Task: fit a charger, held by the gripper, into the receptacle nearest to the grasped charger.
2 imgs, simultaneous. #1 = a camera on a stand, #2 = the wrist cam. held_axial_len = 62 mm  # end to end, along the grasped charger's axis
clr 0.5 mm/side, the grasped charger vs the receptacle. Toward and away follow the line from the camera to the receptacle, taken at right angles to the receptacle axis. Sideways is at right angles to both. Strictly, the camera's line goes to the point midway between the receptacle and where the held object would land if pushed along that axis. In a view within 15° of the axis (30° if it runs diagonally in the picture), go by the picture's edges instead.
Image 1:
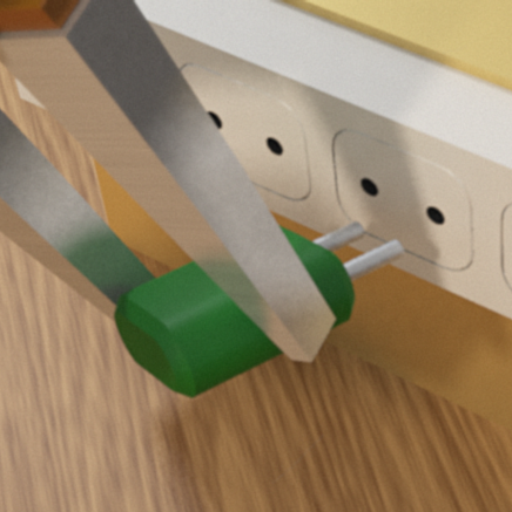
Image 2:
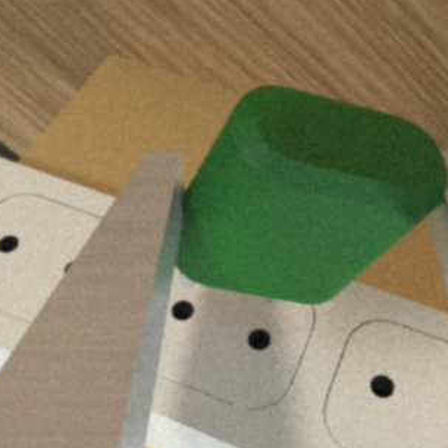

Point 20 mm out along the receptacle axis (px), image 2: [218, 276]
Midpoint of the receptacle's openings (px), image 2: [220, 324]
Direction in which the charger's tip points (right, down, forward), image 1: [0.83, -0.44, 0.33]

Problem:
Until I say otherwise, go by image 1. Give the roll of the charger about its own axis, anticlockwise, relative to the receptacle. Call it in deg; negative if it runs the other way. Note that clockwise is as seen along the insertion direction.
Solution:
22

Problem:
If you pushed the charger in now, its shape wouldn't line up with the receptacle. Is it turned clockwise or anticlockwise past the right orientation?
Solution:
It's turned anticlockwise past it.
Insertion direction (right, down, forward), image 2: [-0.03, 0.70, 0.71]
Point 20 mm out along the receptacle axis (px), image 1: [351, 250]
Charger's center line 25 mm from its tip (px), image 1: [288, 281]

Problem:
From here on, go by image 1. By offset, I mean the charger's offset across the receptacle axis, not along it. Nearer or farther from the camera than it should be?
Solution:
farther

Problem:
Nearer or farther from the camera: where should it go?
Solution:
nearer
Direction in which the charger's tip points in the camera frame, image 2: [-0.36, 0.55, 0.75]
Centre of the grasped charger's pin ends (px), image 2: [228, 287]
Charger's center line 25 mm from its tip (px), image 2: [268, 239]
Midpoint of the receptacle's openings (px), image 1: [402, 201]
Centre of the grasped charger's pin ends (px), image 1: [380, 237]
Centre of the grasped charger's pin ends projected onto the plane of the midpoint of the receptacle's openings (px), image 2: [228, 308]
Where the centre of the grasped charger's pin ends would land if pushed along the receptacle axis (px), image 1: [402, 215]
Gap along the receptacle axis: 9.3 mm

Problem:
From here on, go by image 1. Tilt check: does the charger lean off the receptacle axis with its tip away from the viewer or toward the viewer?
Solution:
Toward

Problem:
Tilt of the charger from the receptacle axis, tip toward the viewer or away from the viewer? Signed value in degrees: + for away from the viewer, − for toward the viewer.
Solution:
-13

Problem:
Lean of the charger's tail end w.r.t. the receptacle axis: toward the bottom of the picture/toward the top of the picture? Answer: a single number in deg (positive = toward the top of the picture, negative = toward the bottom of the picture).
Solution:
17

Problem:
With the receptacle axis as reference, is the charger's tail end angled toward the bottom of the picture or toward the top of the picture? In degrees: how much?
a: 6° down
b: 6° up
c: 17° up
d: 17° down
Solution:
c

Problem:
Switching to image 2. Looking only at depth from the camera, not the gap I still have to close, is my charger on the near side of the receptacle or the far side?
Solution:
It's on the far side.

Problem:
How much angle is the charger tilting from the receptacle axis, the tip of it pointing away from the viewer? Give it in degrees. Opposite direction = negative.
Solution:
10
